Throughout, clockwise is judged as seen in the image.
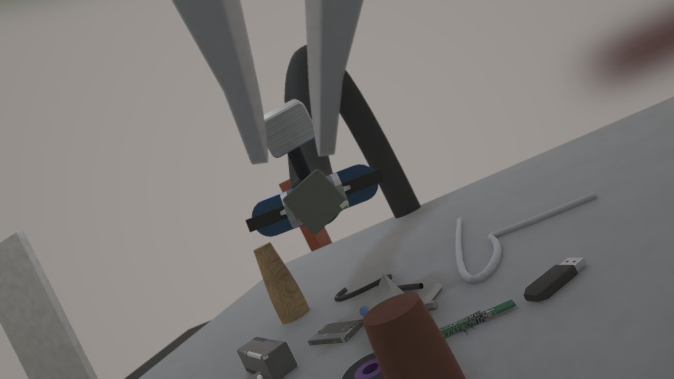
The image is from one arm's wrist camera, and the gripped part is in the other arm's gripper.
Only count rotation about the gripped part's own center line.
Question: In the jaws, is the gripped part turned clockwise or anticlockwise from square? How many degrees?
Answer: 21° anticlockwise
